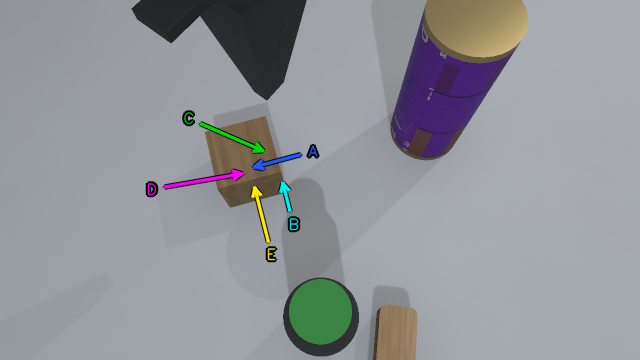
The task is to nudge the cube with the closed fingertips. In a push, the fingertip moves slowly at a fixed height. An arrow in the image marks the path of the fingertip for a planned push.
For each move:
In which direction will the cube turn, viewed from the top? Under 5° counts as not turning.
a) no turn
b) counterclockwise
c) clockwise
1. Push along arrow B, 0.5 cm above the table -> b
